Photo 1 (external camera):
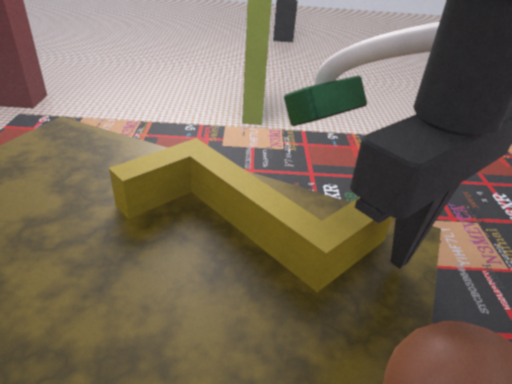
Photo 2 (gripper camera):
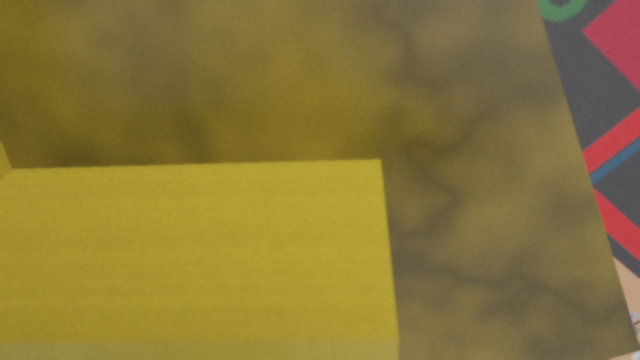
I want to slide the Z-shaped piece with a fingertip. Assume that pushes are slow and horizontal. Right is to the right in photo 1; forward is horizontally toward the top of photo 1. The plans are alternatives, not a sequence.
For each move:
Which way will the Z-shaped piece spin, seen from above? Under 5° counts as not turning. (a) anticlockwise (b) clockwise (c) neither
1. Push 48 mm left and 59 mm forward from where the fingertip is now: a
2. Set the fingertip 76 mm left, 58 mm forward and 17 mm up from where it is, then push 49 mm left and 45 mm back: b
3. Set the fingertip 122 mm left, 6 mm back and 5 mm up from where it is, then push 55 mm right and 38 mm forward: a
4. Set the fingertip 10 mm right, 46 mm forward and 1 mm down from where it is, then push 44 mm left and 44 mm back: b
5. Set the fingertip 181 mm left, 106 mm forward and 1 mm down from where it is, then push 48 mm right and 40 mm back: c
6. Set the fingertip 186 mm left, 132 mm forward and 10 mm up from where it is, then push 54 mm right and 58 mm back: c
